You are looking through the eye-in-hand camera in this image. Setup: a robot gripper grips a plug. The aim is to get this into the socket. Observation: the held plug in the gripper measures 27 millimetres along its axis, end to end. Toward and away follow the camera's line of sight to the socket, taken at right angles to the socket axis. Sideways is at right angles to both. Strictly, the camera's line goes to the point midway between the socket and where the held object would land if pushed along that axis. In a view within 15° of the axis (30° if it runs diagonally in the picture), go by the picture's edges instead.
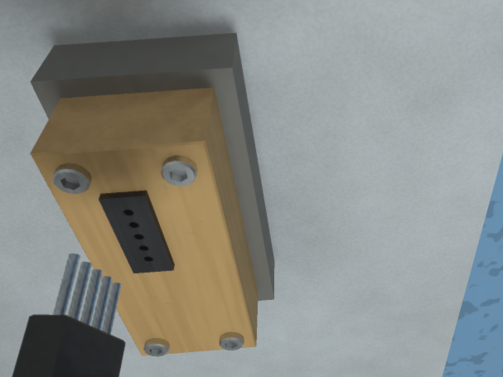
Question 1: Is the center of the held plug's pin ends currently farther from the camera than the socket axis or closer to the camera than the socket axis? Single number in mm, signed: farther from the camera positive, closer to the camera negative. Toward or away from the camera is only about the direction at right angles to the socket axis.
-18.5
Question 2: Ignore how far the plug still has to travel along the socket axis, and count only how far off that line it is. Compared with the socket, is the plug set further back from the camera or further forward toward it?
Further forward
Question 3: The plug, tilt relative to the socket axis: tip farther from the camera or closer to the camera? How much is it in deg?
closer, 21 deg
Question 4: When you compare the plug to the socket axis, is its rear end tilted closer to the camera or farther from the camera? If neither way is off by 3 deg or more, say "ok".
farther
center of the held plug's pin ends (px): [97, 270]
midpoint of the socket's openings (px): [138, 237]
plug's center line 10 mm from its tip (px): [79, 346]
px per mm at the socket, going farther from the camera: 3.3
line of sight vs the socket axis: 51 deg
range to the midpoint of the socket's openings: 10.8 cm
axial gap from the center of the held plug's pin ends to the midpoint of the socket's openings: 21.8 mm
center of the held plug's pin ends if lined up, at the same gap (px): [111, 341]
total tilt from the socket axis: 21 deg
